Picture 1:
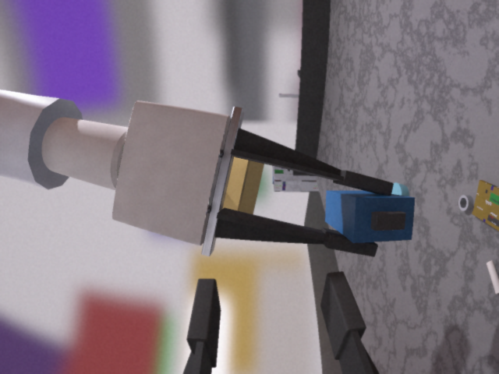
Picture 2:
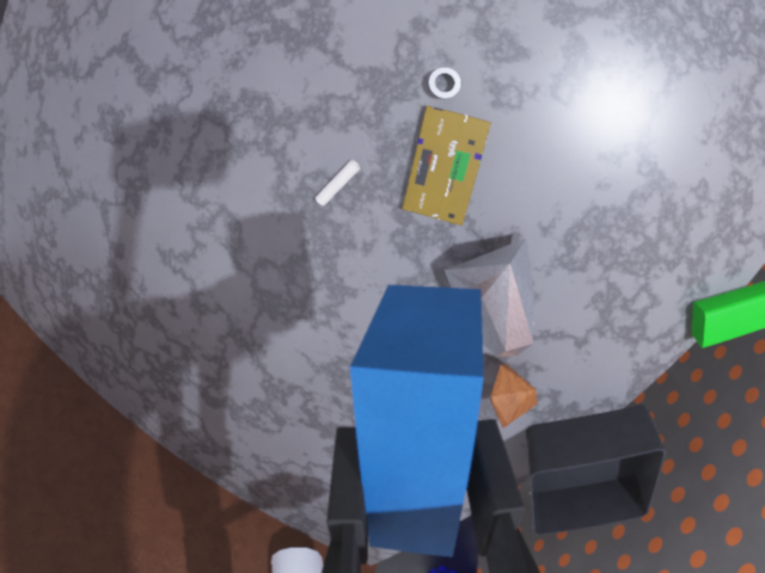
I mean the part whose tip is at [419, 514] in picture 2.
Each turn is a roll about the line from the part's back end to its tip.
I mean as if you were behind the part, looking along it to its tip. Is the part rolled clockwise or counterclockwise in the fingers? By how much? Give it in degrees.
Clockwise, 12.3°
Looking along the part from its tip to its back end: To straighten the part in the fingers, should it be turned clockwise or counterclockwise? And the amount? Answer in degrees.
Clockwise, 12.3°
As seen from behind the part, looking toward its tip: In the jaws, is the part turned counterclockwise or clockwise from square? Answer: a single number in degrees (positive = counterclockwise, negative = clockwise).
-12.3
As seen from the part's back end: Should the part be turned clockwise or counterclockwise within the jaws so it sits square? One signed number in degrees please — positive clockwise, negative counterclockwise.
-12.3
